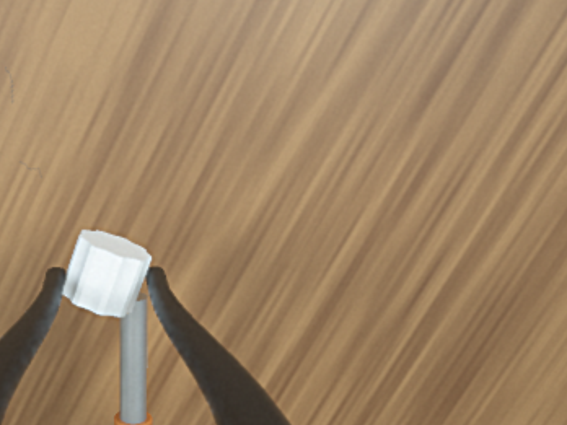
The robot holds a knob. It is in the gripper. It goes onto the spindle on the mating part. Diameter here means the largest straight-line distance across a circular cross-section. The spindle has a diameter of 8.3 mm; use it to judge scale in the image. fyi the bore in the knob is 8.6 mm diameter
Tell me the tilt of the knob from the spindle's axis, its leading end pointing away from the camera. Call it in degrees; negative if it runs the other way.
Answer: 0

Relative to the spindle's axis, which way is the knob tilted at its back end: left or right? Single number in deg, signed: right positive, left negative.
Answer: 19

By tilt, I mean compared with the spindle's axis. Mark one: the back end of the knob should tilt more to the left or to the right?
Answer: left

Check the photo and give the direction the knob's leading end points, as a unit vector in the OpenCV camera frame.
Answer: [-0.32, 0.92, 0.24]

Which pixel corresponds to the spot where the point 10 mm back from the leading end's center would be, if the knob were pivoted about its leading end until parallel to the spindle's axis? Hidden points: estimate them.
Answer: (95, 265)

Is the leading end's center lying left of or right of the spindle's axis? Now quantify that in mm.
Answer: 10.8 mm left

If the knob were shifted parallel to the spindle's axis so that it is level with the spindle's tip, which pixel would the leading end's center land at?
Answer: (96, 311)

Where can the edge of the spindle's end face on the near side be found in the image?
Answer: (134, 301)

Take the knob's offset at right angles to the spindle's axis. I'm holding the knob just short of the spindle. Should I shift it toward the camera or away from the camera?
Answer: I should shift it away from the camera.

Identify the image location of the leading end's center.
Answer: (96, 299)

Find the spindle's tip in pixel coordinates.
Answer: (133, 296)

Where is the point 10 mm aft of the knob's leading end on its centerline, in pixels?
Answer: (107, 267)

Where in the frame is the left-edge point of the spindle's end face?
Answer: (119, 296)

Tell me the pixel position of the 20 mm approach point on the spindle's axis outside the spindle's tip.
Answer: (134, 231)

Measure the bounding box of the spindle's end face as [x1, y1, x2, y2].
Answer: [119, 291, 147, 301]
